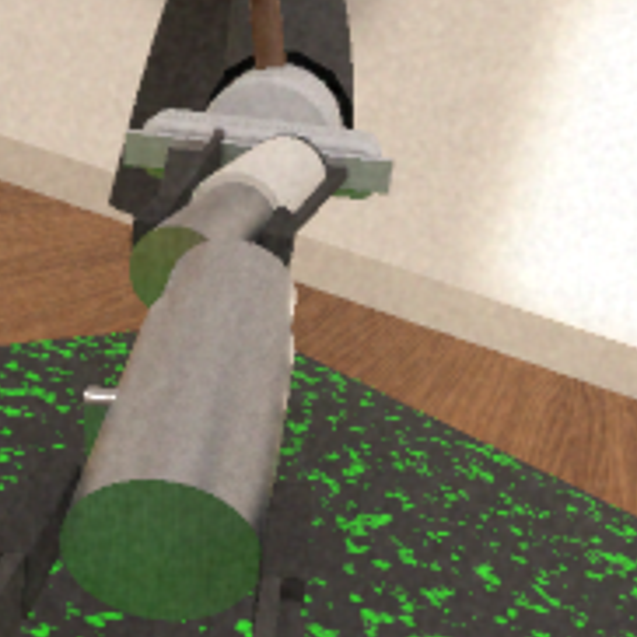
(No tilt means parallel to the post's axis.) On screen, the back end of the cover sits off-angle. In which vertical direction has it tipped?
Down
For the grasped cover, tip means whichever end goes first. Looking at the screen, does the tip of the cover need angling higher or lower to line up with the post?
Lower
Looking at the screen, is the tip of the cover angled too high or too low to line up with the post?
Too high
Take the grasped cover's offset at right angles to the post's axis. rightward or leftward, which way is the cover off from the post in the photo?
rightward
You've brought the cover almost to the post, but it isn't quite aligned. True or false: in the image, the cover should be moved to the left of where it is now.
True
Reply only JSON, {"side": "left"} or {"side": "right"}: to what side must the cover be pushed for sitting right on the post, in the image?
{"side": "left"}
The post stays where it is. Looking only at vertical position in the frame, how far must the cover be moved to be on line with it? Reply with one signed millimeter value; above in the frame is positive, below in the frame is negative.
+2.9 mm
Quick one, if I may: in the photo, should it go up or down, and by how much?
Up, 2.9 mm
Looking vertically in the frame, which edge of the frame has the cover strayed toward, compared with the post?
The bottom edge
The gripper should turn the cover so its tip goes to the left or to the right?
So the tip goes to the right.
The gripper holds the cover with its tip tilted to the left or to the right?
The tip is tilted to the left.
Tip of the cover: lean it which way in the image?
Right
